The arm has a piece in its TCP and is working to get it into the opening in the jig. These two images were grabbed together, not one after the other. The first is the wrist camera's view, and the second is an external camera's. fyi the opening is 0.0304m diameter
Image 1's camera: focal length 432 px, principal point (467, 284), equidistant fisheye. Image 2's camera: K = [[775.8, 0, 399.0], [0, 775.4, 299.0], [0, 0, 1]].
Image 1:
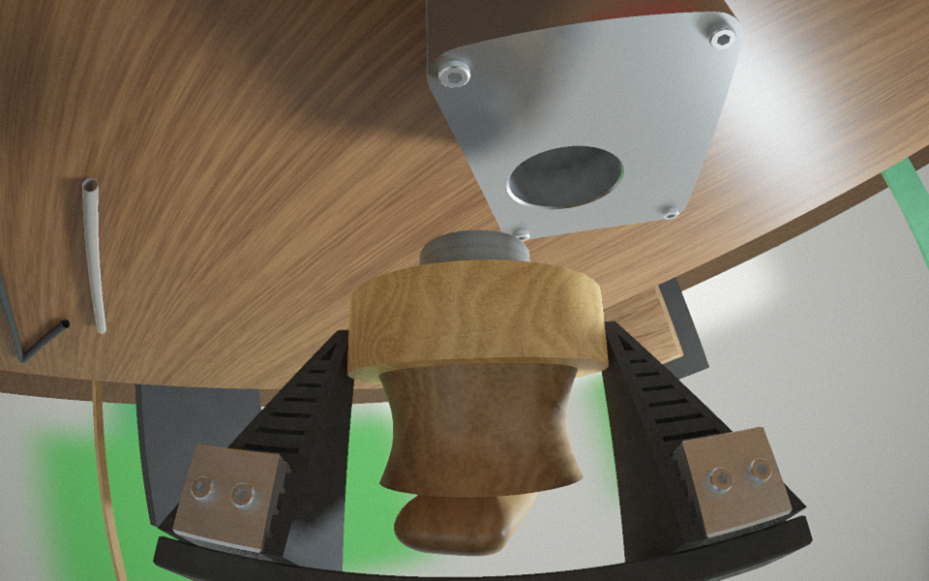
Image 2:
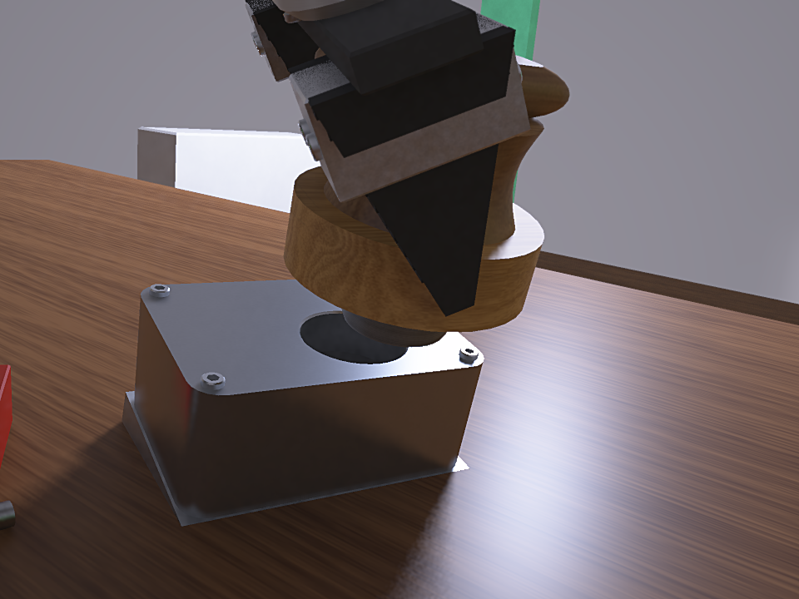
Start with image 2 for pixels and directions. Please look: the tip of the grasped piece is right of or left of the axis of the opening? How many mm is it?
right, 9.7 mm
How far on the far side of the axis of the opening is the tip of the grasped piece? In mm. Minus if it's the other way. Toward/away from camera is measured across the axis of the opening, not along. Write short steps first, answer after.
Image 2: leading end at (394, 320), opening at (353, 335)
Image 1: leading end at (474, 252), opening at (565, 181)
Let g be the gap along the axis, d the offset away from image 2's camera, and s the offset to the right in image 2
s ≈ 9.7 mm
In image 2 it looks 5.5 mm out along the axis: 0.89 g + 0.45 d - 0.01 s = 5.5
In image 1 it looks -24.9 mm across the axis (right is positive): 0.82 d - 0.57 s = -24.9
Solving: g = 18.2 mm, d = -23.6 mm
=> -23.6
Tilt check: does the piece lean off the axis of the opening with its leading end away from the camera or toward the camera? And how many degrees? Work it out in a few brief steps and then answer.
If it were straight, the piece would be seen about 65° from end-on
It's seen about 63° from end-on
Its rear end leans 65 - 63 = 2° toward the camera, so its leading end points away from the camera
=> away, 2°
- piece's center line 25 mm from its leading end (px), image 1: (477, 354)
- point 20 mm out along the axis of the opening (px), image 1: (578, 251)
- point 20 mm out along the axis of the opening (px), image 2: (366, 271)
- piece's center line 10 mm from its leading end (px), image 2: (402, 284)
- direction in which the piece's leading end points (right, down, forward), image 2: [-0.20, 0.88, 0.42]
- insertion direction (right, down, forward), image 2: [-0.19, 0.90, 0.39]
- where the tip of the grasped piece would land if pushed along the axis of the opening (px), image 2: (381, 383)
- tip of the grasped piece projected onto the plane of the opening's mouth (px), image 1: (469, 188)
